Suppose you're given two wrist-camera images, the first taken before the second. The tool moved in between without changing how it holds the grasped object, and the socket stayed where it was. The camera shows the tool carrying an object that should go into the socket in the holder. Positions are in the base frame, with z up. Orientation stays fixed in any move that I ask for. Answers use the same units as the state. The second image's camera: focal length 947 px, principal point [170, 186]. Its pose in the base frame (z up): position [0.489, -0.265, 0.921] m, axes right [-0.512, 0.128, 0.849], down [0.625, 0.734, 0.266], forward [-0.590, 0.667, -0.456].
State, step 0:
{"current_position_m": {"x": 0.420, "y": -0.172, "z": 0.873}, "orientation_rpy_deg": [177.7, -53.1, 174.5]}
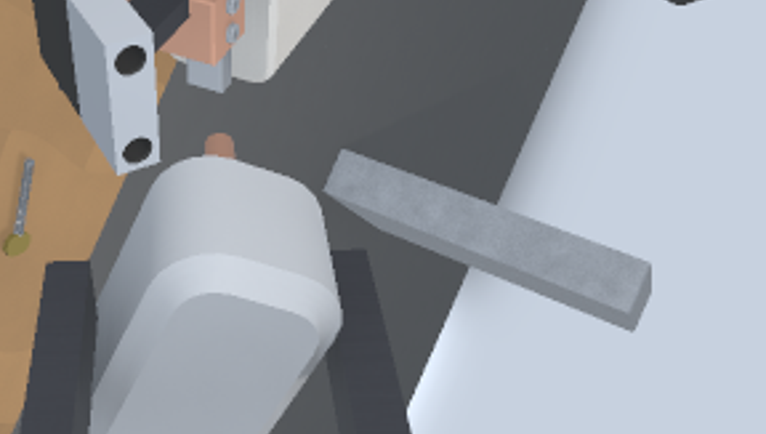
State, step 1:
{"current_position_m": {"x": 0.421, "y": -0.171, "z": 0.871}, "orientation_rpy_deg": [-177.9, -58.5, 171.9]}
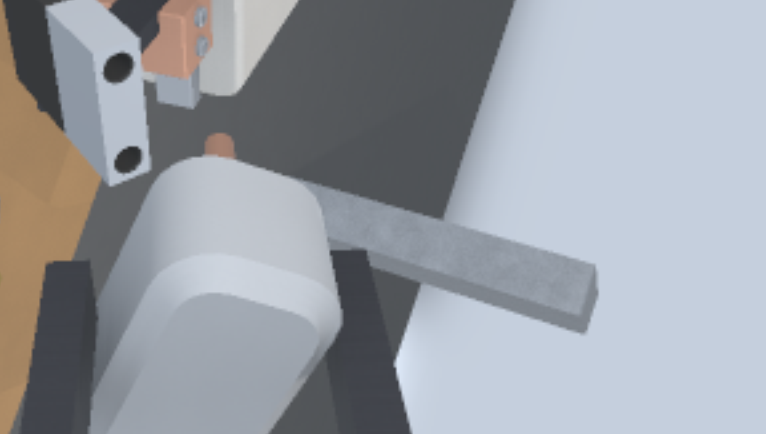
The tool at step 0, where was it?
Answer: {"x": 0.420, "y": -0.172, "z": 0.873}
